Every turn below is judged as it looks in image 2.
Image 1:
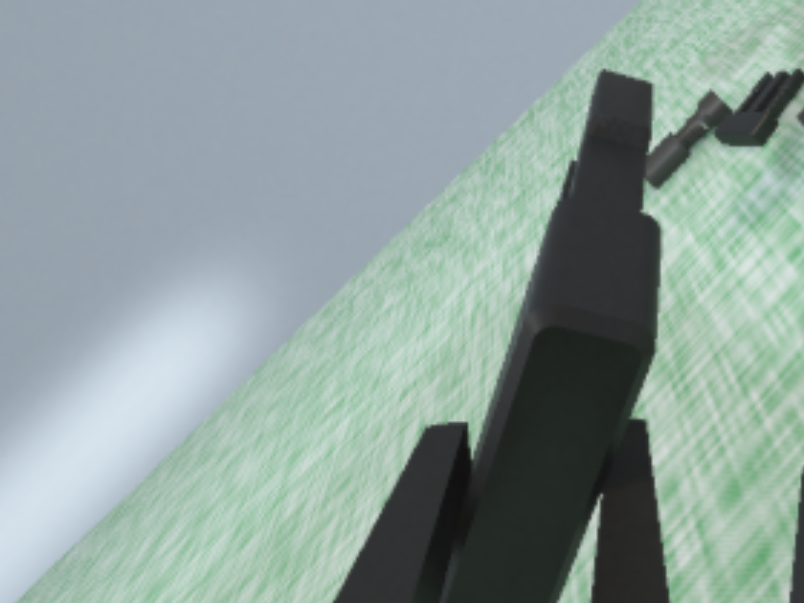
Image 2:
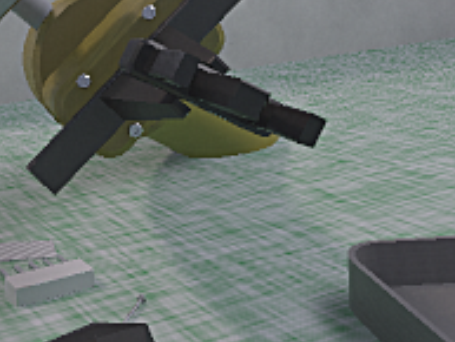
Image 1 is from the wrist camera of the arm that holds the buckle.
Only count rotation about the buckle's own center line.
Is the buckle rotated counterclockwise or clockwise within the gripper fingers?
Counterclockwise
